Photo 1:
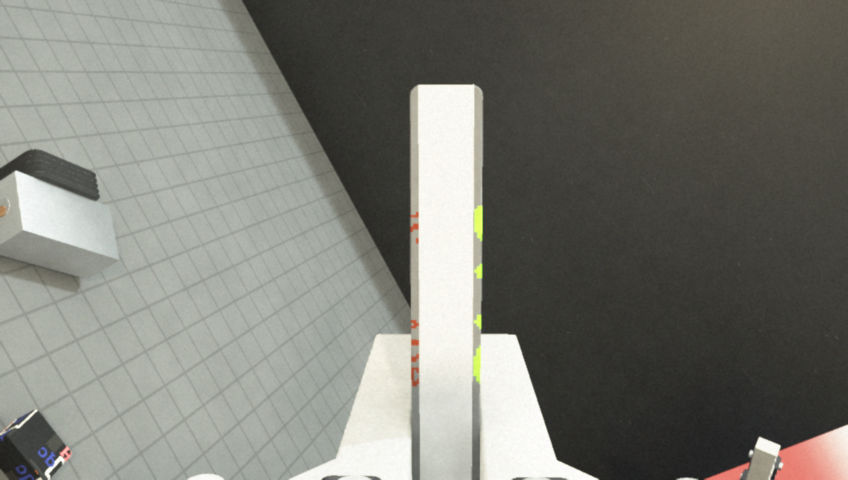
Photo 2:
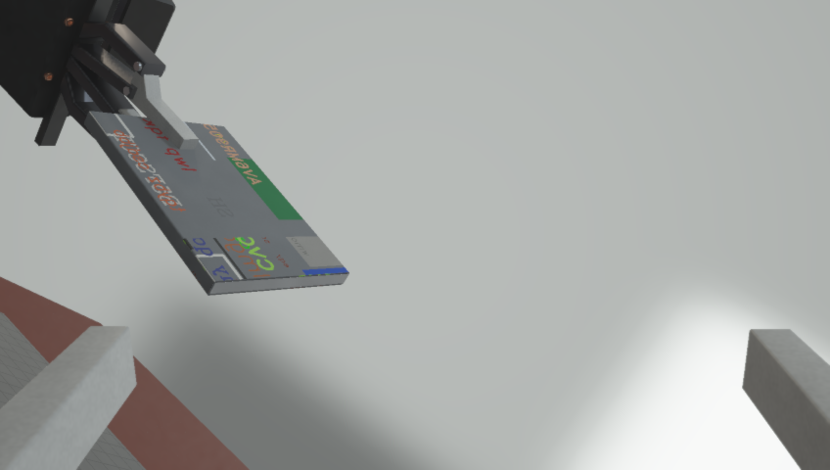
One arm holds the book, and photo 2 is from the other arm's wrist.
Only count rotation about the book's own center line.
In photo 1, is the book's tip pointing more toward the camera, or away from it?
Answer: away
